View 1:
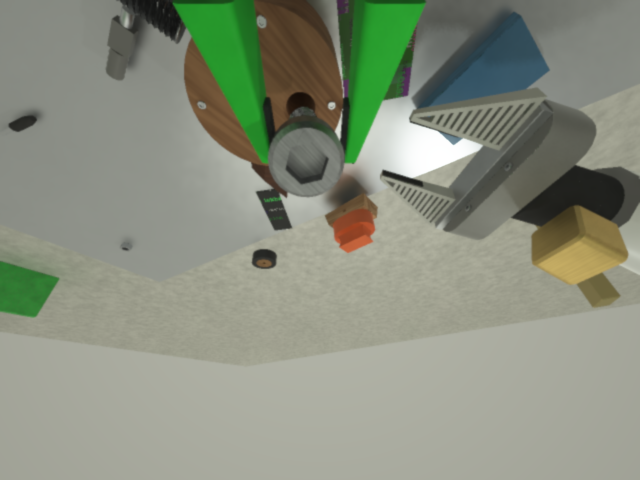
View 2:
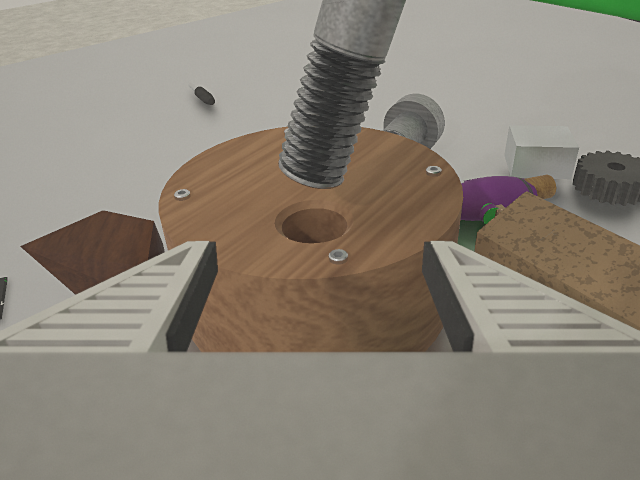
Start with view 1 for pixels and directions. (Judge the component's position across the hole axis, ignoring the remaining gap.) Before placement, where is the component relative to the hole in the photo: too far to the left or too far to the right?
It's too far to the right.

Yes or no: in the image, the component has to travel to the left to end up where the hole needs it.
Yes

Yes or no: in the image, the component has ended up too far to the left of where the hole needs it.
No

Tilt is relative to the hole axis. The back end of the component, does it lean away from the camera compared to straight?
No

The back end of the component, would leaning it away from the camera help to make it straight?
Yes

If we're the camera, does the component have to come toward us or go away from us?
toward us
